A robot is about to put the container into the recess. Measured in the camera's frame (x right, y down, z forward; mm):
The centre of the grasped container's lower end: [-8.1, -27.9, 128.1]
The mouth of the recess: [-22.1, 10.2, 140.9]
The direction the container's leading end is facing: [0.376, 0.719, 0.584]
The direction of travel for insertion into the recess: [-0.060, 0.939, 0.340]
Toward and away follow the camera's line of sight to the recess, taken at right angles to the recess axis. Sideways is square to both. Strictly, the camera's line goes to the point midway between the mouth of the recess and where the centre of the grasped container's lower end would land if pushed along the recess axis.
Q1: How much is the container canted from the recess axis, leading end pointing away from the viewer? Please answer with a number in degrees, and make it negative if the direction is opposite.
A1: 17
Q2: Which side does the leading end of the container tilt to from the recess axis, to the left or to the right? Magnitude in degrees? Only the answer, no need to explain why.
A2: right, 27 degrees
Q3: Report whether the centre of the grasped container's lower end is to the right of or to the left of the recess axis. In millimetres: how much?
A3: right, 11.6 mm
